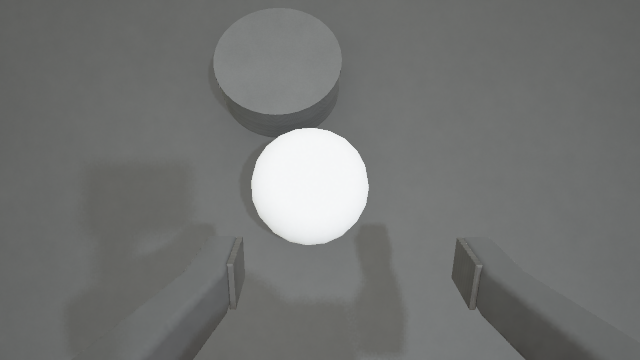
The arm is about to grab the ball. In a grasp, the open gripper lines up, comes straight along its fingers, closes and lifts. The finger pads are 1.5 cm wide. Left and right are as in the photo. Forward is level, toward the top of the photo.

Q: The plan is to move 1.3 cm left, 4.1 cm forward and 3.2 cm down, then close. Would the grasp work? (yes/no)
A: yes

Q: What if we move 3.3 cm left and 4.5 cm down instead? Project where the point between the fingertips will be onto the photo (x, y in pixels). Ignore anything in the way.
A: (260, 276)

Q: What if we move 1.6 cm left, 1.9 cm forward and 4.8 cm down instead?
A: (302, 233)

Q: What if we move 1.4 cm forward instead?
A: (348, 215)
